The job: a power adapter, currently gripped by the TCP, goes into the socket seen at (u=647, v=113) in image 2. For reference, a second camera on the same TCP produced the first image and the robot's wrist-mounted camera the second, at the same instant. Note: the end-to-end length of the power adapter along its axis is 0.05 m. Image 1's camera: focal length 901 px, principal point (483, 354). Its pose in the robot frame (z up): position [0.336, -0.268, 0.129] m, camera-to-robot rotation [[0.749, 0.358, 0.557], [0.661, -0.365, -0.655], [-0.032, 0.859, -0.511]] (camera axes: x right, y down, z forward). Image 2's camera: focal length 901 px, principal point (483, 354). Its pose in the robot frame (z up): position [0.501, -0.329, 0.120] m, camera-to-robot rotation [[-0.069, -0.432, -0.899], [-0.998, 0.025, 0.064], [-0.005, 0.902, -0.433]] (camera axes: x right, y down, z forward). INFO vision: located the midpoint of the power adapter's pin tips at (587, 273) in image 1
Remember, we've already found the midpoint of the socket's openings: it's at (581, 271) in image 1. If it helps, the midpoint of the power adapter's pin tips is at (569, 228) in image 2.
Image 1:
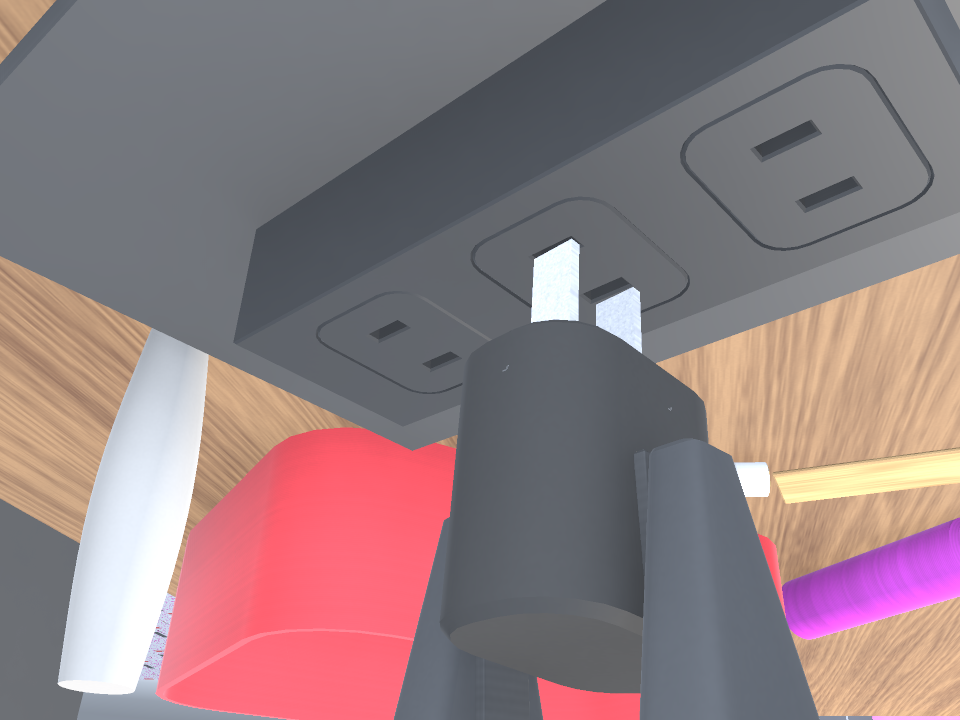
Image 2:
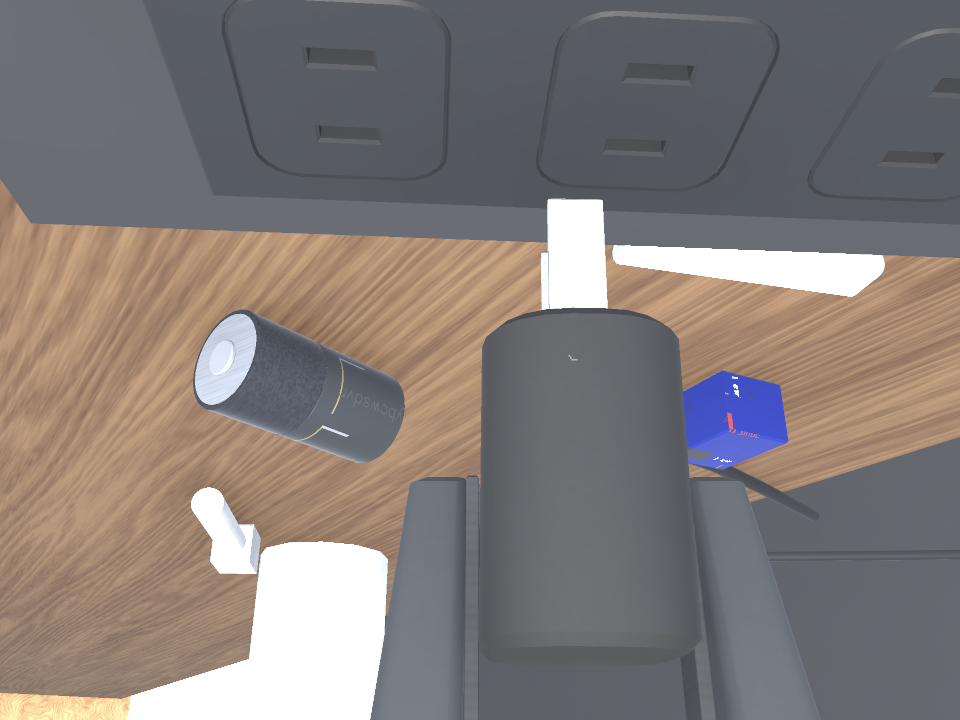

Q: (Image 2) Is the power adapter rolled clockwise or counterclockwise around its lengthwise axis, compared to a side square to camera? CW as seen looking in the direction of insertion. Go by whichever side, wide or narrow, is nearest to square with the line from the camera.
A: clockwise
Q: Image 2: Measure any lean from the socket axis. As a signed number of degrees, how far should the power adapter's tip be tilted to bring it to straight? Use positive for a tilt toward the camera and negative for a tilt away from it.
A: -3.3°
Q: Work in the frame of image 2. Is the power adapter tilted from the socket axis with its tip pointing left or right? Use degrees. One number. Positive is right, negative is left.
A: 0.9
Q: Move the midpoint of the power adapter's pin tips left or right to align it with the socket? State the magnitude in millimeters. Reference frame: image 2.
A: right, 10 mm
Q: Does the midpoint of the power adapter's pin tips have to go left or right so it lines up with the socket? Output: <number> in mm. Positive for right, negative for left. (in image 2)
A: 10
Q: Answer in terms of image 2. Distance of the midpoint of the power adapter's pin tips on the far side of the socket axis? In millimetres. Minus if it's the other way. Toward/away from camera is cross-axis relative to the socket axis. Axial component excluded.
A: 8
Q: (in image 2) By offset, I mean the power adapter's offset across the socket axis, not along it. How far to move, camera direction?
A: 8 mm toward the camera.
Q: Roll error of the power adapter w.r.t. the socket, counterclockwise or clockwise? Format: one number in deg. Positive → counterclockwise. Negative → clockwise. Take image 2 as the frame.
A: 3.5
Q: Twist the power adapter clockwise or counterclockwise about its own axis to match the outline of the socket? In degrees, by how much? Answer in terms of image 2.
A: clockwise, 3.5°
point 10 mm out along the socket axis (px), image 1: (583, 328)
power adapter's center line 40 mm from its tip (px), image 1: (585, 565)
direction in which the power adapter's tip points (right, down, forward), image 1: [0.07, -0.83, 0.55]
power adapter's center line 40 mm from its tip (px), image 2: (579, 559)
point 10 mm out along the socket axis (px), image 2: (654, 183)
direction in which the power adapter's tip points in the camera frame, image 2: [0.01, -0.93, 0.38]
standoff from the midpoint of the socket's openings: 10 mm
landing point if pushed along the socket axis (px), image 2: (566, 163)
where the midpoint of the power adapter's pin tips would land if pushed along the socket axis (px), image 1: (586, 216)
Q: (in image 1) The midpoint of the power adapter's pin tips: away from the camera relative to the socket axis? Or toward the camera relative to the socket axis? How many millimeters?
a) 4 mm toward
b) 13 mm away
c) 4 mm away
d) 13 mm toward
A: d
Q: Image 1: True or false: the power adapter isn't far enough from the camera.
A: True
